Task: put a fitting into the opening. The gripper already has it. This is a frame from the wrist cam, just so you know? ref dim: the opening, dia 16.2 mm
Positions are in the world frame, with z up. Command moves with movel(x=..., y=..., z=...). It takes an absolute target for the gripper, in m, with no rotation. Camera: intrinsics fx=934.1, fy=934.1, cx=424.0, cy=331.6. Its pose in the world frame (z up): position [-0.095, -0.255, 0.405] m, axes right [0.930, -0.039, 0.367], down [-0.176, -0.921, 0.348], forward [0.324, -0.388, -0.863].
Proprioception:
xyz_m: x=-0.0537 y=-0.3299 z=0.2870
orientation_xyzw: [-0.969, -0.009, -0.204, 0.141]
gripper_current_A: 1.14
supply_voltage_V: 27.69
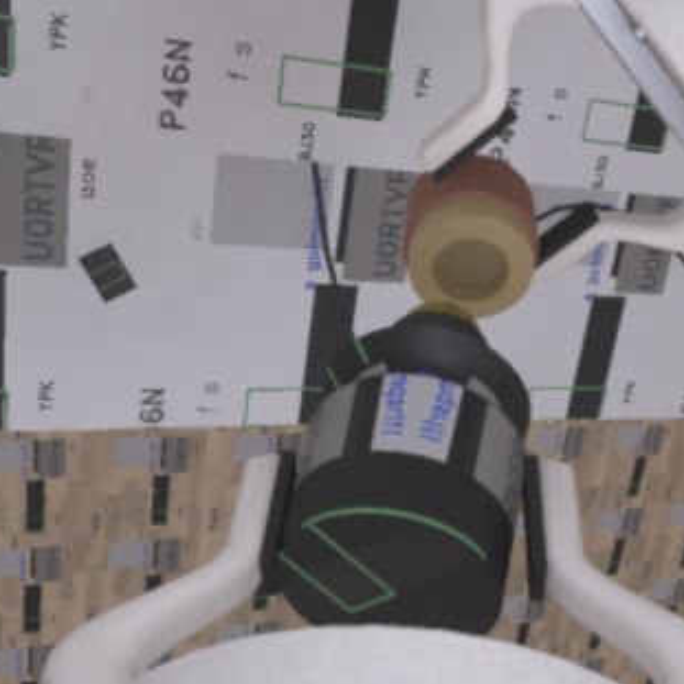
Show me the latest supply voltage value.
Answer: 27.69 V
